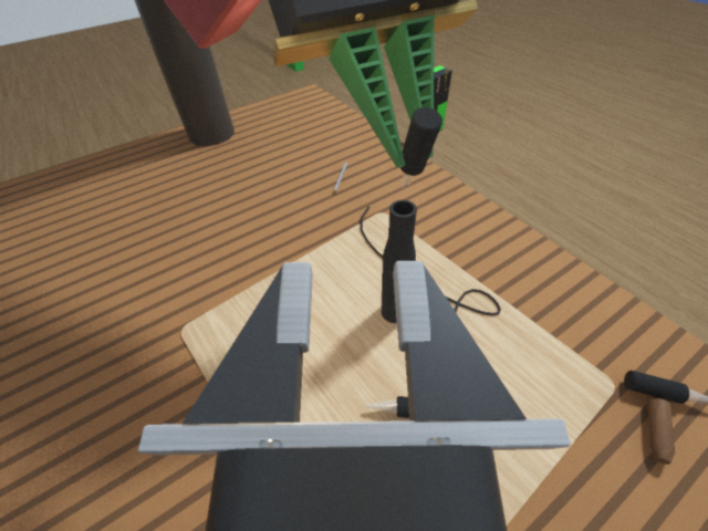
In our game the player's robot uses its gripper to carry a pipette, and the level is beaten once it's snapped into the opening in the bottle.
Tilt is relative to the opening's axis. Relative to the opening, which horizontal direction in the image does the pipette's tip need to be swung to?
Right
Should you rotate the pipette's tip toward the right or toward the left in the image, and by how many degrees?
Toward the right, 9°
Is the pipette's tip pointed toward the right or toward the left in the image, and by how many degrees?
Toward the left, 9°
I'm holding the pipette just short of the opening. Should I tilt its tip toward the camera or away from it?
Toward the camera.
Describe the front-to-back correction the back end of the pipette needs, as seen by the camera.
Leaning away from the camera
